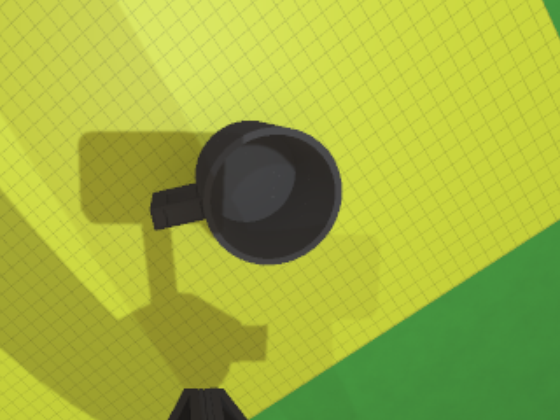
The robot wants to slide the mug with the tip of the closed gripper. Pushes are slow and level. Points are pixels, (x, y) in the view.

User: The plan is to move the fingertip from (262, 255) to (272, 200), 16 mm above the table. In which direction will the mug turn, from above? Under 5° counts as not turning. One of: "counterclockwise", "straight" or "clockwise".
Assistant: counterclockwise
